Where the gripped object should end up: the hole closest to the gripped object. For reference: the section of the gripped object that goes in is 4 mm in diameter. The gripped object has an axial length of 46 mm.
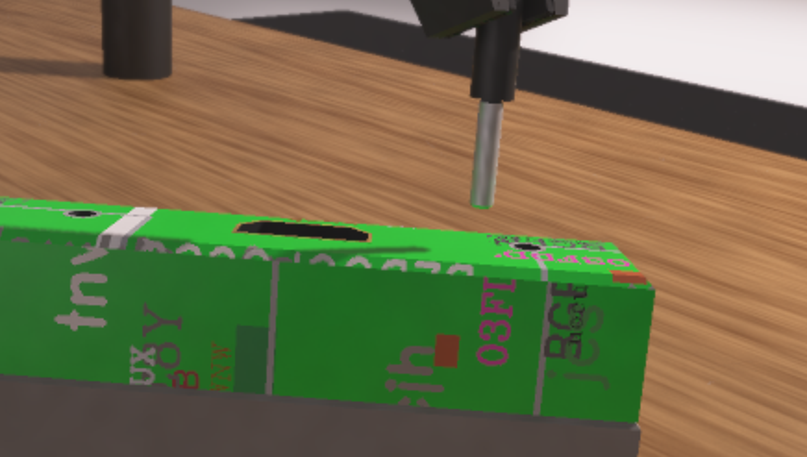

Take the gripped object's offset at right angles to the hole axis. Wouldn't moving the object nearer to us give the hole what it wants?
No
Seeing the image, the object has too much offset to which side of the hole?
The left
